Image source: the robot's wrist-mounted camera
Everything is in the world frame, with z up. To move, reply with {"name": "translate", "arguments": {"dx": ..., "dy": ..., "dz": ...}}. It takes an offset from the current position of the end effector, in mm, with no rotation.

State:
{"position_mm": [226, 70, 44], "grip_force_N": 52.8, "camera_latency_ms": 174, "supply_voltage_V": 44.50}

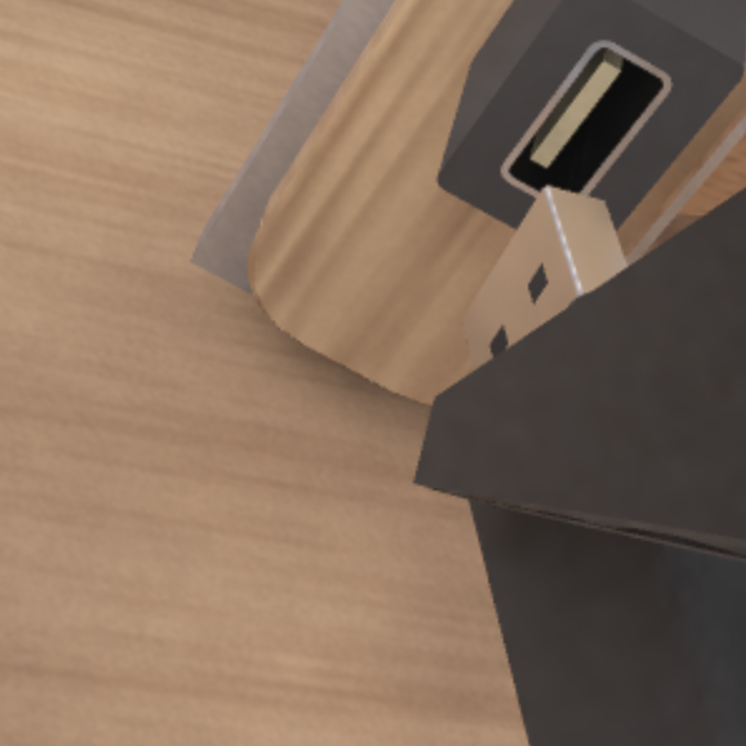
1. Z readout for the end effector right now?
44 mm
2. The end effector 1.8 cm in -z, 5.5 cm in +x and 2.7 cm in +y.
{"name": "translate", "arguments": {"dx": 55, "dy": 27, "dz": -18}}
